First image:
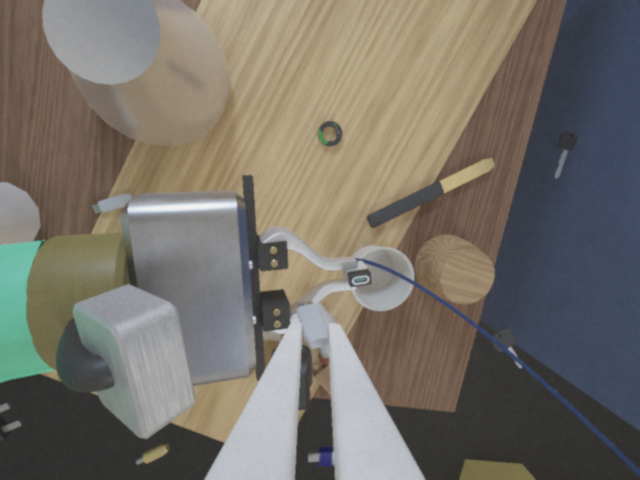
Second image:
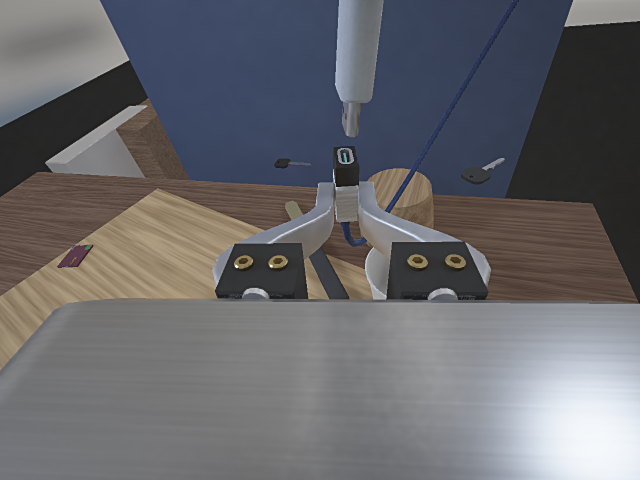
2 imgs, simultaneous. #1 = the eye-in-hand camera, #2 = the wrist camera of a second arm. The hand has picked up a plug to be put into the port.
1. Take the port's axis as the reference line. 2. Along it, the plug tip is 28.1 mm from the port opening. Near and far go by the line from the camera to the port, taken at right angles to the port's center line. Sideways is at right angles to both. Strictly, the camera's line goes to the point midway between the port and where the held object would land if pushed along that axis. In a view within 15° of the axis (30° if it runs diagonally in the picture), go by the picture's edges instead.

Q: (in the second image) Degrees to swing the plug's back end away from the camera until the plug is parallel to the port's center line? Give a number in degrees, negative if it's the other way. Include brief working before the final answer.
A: Tip at [349, 129]
20 mm back along its center line: [359, 10]
If it were straight, that would be at [351, 12]
The difference has a component of 1.9 px farther from the camera
At about 1.29 px/mm, that's 1.9 / 1.29 = 1.5 mm
Its back end leans asin(1.5 / 20) = 4° that way, so its tip points closer to the camera
Answer: -4

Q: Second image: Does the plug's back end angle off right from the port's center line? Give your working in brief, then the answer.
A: Tip at [349, 129]
20 mm back along its center line: [359, 10]
If it were straight, that would be at [351, 12]
The difference has a component of 8.2 px right
At about 6.15 px/mm, that's 8.2 / 6.15 = 1.3 mm
Its back end leans asin(1.3 / 20) = 4° that way, so its tip points left
Answer: Yes

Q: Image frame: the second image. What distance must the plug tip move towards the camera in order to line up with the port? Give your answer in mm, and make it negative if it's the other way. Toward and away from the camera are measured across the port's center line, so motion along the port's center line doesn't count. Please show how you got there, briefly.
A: The second image: tip at [349, 129], port at [345, 155]
The first image: tip at [305, 303], port at [360, 280]
Let g be the gap along the axis, d the offset away from the second image's camera, and s the offset to the right in the second image
s ≈ 1.0 mm
In the second image it looks 5.2 mm out along the axis: 0.86 g + 0.51 d = 5.2
In the first image it looks -31.9 mm across the axis (right is positive): 0.84 d - 0.54 s = -31.9
Solving: g = 28.2 mm, d = -37.3 mm
Answer: -37.3

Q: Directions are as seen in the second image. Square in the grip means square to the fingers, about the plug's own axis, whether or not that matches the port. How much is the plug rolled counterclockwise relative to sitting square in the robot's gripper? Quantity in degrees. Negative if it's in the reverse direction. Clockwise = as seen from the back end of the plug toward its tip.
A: 9

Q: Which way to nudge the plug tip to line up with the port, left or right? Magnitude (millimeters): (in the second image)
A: Left, 1.0 mm

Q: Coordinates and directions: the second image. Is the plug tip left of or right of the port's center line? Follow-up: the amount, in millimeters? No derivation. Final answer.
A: Right, 1.0 mm

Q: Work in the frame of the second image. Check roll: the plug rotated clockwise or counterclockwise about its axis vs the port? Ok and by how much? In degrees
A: Counterclockwise, 2 deg

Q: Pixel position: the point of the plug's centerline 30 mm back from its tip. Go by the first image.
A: [315, 333]

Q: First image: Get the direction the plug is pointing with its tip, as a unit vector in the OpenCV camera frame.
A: [-0.21, -0.31, 0.93]

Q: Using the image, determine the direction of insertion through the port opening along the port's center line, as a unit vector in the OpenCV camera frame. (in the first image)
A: [-0.13, -0.25, 0.96]

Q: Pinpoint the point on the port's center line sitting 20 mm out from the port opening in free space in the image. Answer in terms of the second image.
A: [345, 97]

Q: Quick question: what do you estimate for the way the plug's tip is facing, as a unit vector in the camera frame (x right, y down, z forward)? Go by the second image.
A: [-0.02, 0.75, 0.66]

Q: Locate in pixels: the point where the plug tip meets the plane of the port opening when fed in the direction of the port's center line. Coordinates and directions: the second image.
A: [348, 228]

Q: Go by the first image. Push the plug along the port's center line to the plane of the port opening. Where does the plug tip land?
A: [301, 284]
